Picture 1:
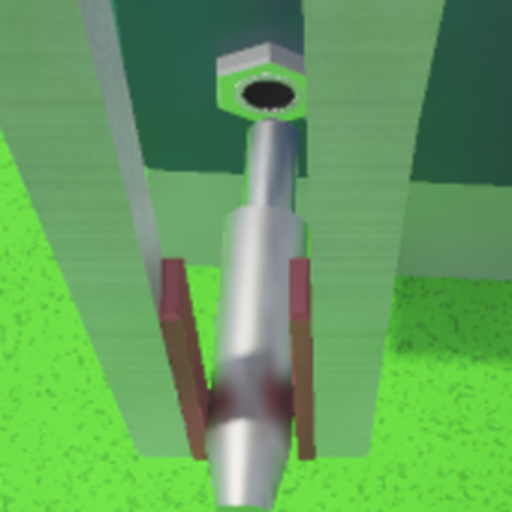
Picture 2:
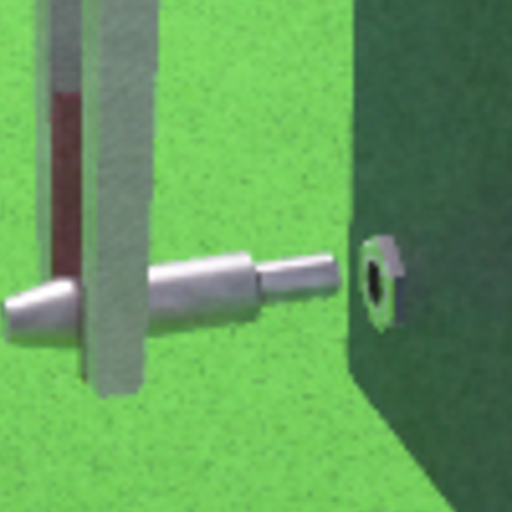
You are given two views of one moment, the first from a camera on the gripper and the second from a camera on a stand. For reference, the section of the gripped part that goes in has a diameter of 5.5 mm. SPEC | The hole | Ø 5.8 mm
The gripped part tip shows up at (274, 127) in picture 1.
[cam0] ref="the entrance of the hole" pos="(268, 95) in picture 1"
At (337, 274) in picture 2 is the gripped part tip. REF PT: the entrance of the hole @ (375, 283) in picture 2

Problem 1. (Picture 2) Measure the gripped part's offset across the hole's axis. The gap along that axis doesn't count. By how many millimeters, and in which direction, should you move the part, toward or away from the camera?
1.7 mm away from the camera
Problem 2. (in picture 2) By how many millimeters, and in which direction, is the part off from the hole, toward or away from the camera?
1.7 mm toward the camera
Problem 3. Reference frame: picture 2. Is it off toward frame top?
Yes
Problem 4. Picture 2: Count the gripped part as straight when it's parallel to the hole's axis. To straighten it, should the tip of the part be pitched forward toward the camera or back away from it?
The tip should be pitched back away from the camera.
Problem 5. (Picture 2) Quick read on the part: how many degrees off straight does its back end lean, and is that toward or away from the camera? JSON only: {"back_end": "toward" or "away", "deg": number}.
{"back_end": "away", "deg": 3.5}
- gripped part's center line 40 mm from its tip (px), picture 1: (244, 496)
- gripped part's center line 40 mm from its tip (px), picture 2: (18, 321)
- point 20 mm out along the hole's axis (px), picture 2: (219, 302)
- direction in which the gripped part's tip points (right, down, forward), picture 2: [0.98, -0.14, 0.17]
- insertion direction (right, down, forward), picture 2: [0.97, -0.11, 0.23]
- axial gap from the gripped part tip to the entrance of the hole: 5.2 mm
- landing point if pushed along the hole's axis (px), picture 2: (377, 269)
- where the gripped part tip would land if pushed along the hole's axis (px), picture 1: (276, 83)
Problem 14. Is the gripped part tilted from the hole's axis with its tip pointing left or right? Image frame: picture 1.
right
